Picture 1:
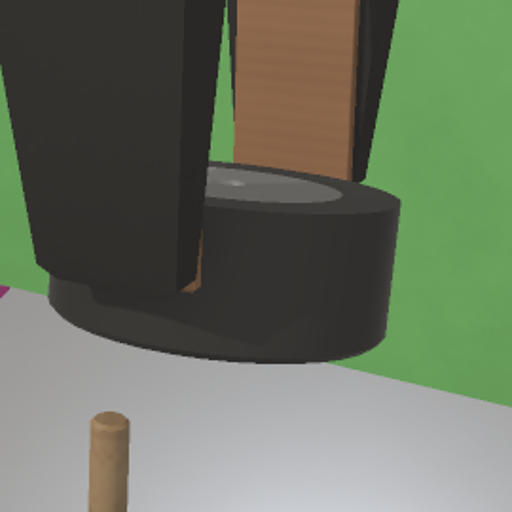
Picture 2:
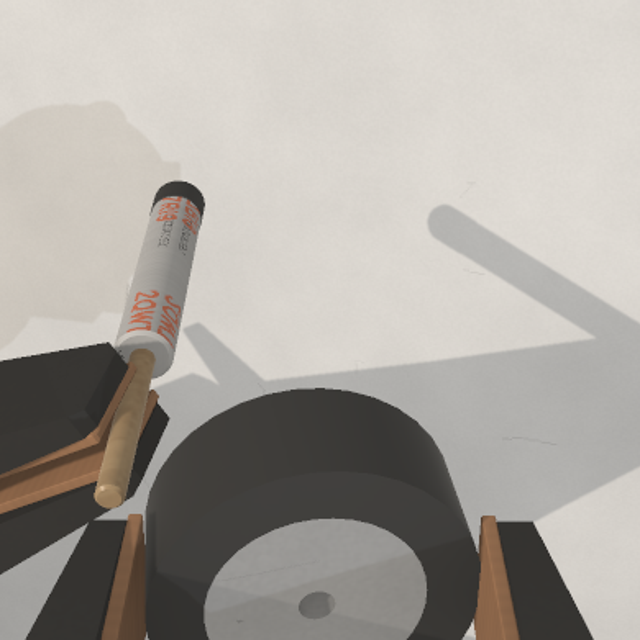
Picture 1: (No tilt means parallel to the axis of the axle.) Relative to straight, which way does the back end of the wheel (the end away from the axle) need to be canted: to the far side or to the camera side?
Camera side
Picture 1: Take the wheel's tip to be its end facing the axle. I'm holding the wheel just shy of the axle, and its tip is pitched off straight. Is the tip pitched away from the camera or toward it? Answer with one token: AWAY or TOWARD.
TOWARD
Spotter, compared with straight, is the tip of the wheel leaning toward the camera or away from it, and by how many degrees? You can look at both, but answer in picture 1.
Toward the camera, 7°
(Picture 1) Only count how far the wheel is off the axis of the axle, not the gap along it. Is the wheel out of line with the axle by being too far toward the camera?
No
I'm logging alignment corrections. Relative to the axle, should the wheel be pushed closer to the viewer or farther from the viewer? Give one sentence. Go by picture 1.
It should be pushed closer to the viewer.
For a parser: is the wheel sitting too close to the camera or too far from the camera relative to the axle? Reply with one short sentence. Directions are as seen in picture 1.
It is too far from the camera.
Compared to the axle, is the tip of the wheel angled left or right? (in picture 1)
Left.
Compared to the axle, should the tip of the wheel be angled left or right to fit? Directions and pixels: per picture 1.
Right.
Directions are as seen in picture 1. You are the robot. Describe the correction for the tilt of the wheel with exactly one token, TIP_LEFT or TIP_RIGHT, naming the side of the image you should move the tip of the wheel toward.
TIP_RIGHT
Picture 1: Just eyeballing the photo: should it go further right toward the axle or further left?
It should go further left.
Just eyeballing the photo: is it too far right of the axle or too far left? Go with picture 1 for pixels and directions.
It's too far right.
